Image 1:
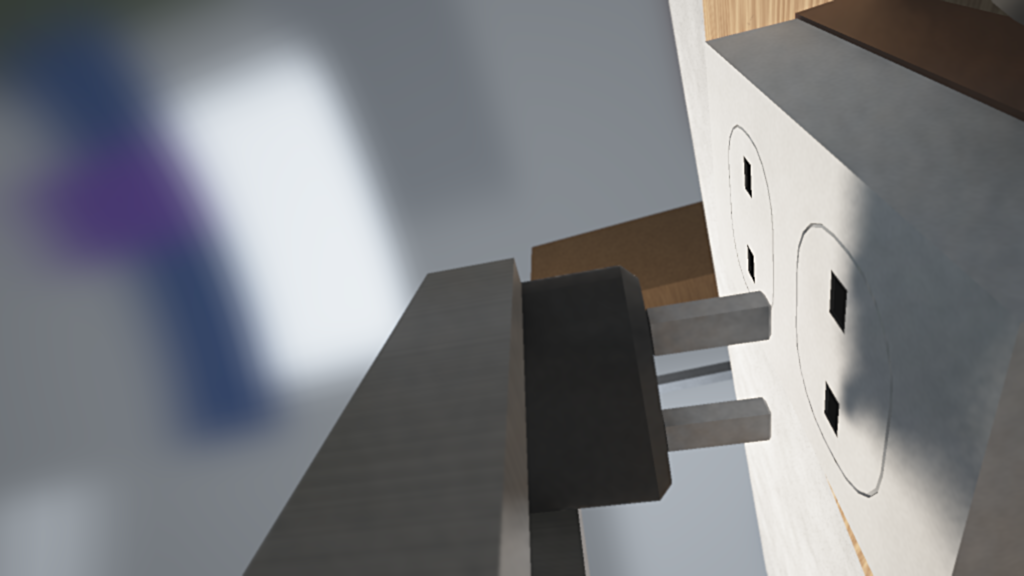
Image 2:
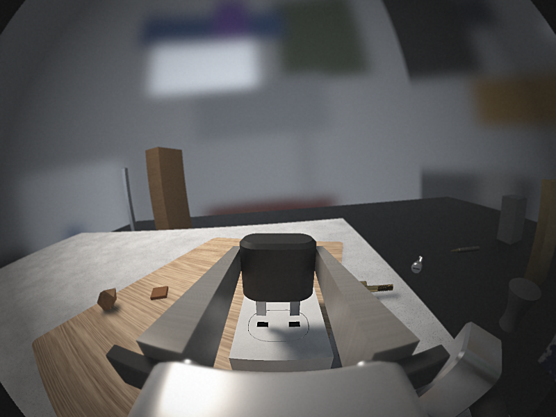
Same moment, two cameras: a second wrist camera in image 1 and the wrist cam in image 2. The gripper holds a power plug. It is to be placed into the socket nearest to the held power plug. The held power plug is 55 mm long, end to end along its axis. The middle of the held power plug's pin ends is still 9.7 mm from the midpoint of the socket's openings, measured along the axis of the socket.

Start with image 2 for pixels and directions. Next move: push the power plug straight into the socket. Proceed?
Yes. It's lined up and straight, so push it straight in.
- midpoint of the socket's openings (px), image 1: [834, 358]
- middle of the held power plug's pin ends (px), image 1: [768, 369]
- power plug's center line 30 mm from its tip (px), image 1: [580, 395]
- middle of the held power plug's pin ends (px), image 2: [278, 314]
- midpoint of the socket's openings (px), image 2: [278, 324]
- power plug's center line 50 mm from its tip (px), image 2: [278, 246]
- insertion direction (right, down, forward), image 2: [0.01, 0.98, 0.19]
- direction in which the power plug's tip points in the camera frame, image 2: [0.00, 0.98, 0.19]
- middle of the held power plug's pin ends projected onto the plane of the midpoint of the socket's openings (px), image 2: [278, 324]
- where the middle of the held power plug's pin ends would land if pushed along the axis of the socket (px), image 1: [834, 360]
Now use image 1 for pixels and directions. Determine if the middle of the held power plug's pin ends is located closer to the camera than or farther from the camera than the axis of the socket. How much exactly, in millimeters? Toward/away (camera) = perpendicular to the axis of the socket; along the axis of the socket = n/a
farther, 0.2 mm
